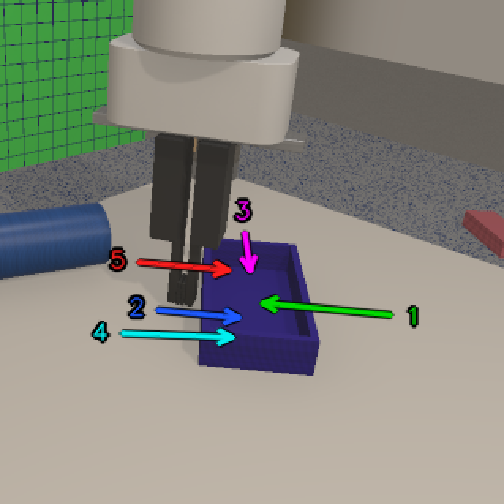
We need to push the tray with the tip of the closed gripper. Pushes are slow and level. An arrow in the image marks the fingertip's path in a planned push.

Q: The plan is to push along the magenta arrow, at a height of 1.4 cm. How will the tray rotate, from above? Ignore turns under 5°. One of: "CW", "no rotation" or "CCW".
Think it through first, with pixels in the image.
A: The push goes from [244, 233] to [250, 270].
In the image, it goes mostly down.
The center of mass is at [251, 303]. Projected to the push's height, it's at [253, 292].
The push's line passes through the center of mass.
Pushing down, through the center of mass, slides it with almost no turn.
Answer: no rotation
